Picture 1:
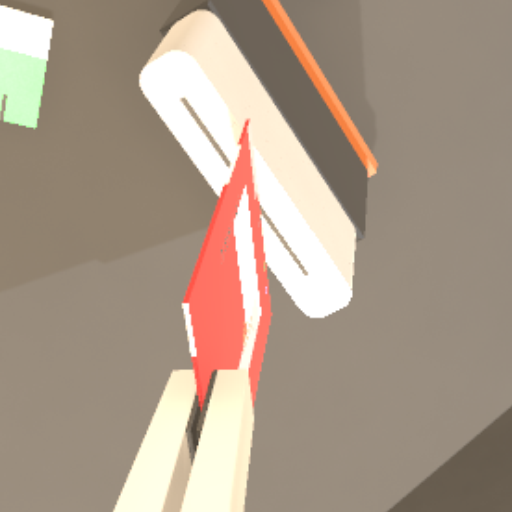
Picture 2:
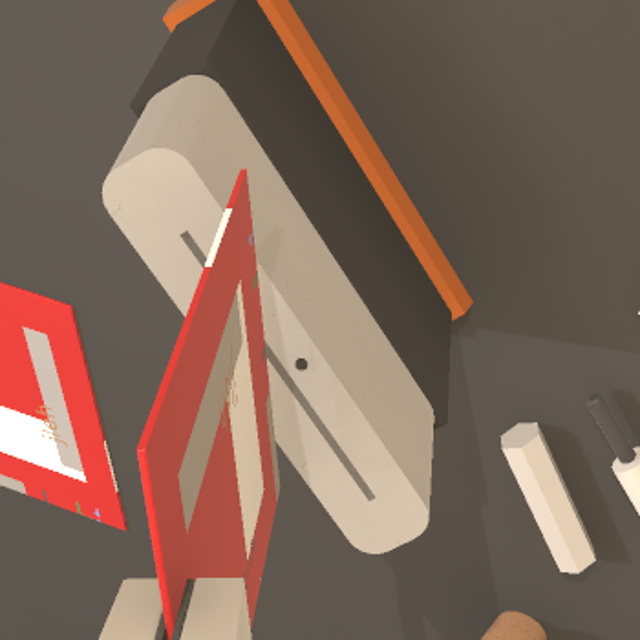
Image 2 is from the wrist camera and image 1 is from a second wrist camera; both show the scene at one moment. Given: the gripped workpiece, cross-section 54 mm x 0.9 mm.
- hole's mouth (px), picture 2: (283, 373)
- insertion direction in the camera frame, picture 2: [-0.01, -0.58, 0.81]
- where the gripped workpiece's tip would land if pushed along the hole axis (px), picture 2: (263, 331)
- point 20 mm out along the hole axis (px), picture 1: (237, 226)
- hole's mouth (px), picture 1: (248, 191)
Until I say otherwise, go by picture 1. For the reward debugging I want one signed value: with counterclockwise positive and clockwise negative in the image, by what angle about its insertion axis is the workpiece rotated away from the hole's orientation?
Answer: -29°
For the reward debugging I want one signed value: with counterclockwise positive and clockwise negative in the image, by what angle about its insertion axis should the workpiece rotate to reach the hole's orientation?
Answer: 29°
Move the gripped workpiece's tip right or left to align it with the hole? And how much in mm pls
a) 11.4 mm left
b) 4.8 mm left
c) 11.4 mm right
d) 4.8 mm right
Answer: b
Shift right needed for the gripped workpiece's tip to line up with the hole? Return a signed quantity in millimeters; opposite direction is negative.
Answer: -4.8
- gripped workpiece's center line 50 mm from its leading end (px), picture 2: (218, 499)
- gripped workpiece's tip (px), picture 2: (261, 337)
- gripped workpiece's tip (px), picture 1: (259, 222)
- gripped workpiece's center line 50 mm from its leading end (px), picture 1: (233, 327)
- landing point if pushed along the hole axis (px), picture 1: (260, 218)
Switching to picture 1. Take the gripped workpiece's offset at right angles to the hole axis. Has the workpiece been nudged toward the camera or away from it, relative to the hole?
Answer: Away from it
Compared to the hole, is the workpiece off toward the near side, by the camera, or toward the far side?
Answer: Toward the far side, 6.2 mm.
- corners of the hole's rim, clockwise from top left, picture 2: (183, 239), (190, 235), (373, 494), (366, 497)
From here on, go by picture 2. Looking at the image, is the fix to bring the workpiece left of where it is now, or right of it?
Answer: The fix is to bring it right.
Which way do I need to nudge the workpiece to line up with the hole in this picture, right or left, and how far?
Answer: Right, 4.6 mm
